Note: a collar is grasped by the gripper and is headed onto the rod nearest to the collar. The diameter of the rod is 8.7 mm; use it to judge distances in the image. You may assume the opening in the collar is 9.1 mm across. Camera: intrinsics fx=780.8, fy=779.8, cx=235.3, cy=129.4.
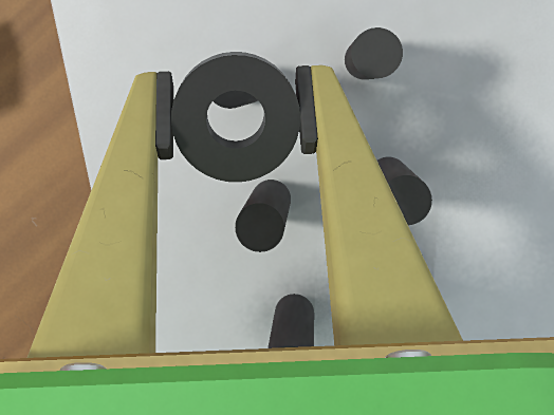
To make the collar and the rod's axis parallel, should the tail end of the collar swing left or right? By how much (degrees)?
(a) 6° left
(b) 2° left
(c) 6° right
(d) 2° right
a
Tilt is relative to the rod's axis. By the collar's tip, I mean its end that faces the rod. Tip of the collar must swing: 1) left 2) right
2
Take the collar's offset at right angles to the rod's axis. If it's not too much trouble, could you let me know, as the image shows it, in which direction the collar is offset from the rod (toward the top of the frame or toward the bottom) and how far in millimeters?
Toward the bottom of the frame, 4.8 mm
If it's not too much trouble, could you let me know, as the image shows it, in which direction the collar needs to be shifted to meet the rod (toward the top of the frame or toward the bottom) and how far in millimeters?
Toward the top of the frame, 4.8 mm
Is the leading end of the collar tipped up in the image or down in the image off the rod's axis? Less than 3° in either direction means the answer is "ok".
Up
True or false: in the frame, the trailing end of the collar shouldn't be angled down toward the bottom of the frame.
True
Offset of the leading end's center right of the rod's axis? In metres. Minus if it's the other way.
0.0021
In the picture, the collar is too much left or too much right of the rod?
Too much right
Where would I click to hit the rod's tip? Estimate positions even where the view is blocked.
(229,83)
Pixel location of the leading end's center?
(235,113)
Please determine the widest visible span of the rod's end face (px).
50
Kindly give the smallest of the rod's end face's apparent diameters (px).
49
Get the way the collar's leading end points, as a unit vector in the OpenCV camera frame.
[-0.01, -0.19, 0.98]
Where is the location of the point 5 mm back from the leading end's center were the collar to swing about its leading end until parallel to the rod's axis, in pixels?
(232,114)
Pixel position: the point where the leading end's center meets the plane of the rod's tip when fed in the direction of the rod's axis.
(241,111)
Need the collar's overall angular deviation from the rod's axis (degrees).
10
